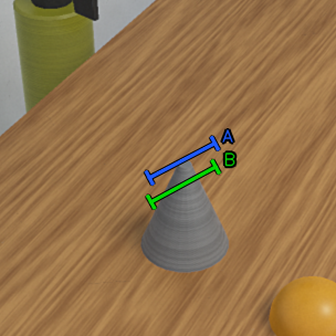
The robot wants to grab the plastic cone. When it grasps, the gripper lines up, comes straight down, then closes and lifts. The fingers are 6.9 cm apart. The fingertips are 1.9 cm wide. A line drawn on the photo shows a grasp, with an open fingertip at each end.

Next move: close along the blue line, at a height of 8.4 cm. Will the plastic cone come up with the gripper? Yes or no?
No
